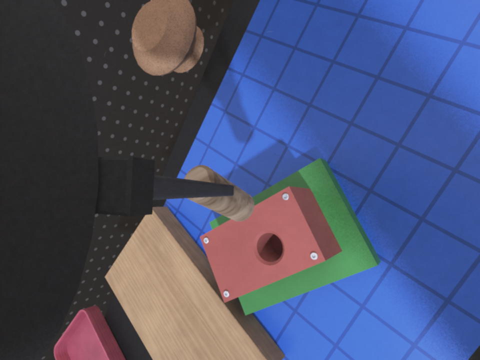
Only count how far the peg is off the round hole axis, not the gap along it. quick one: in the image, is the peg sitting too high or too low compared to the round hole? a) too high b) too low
a
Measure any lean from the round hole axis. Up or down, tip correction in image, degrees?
Up 14°
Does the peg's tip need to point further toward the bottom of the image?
No
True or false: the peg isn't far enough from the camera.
False
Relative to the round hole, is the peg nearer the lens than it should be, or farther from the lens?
Farther
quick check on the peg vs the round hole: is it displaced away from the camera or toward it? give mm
away from the camera, 1 mm
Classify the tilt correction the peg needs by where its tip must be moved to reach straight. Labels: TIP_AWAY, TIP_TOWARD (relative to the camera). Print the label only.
TIP_TOWARD
